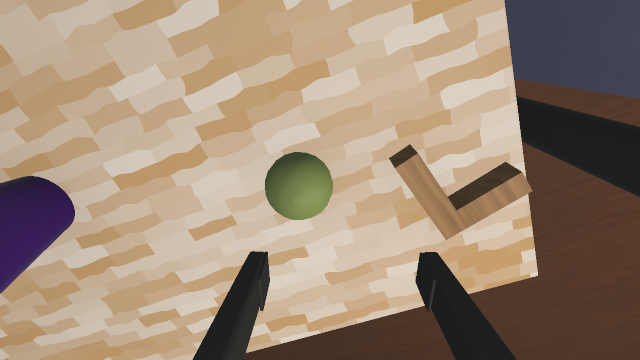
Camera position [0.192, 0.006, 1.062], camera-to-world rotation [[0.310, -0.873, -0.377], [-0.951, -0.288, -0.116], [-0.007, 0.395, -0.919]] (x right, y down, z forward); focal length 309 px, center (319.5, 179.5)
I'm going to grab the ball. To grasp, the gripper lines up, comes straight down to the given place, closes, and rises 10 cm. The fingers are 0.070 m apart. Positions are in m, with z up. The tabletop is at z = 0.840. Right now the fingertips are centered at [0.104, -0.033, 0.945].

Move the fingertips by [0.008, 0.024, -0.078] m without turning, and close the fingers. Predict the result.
It's held firmly, and lifts cleanly.
